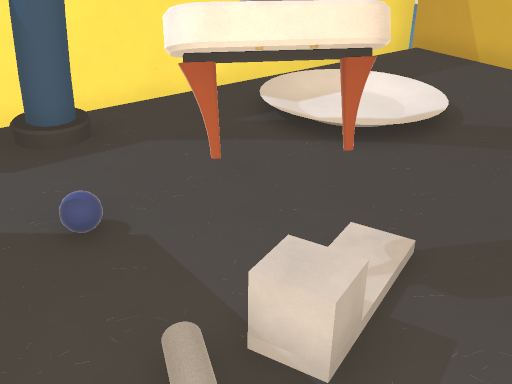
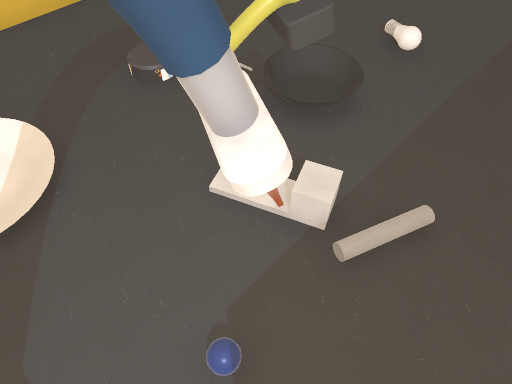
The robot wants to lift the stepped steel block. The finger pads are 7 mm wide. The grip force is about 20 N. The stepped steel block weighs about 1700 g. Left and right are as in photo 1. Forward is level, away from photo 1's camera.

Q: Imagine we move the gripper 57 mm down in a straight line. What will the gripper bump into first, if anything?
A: Nothing
